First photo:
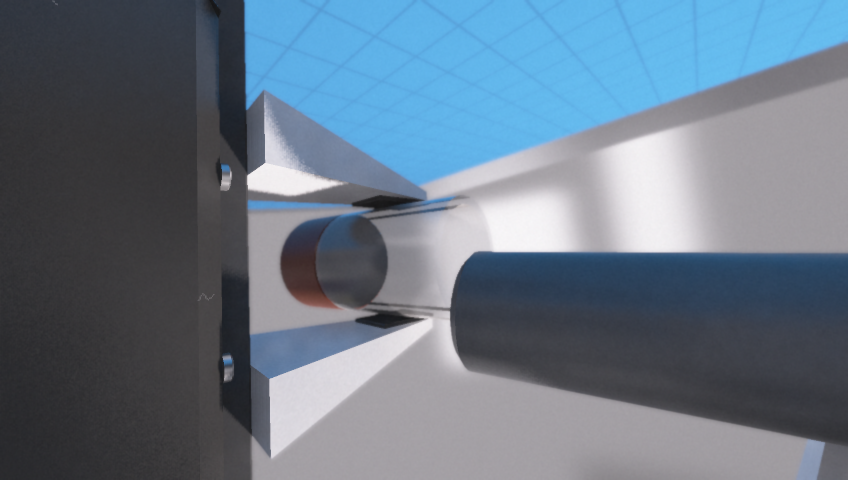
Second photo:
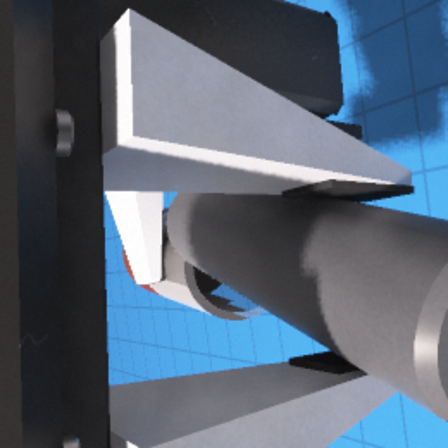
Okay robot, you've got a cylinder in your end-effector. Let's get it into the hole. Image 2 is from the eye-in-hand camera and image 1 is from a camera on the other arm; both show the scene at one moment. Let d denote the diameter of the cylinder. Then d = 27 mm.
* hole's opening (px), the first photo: (469, 257)
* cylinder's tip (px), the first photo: (470, 308)
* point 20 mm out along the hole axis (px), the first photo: (542, 255)
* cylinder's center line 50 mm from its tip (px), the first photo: (770, 338)
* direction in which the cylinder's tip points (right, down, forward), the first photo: [-0.88, 0.01, 0.48]
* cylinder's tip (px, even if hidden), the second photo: (213, 221)
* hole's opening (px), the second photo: (241, 264)
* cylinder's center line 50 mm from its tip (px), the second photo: (293, 252)
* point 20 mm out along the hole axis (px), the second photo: (272, 269)
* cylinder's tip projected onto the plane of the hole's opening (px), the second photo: (205, 221)
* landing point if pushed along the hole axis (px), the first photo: (446, 307)
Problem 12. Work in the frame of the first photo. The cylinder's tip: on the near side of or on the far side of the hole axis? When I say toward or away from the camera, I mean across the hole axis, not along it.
near side
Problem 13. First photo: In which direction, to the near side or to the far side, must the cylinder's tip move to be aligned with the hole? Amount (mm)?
far side, 12 mm
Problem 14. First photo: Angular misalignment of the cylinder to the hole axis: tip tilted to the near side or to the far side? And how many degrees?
near side, 7 deg
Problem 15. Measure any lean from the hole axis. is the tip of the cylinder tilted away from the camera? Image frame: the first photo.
no
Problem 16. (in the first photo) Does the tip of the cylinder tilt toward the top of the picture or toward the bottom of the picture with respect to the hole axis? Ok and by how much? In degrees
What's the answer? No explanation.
up, 2 deg
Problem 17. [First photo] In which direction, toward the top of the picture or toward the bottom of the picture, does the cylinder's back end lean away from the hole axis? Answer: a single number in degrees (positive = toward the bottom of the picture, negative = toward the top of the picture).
2
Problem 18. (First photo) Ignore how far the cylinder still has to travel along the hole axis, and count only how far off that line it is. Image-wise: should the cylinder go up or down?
Up
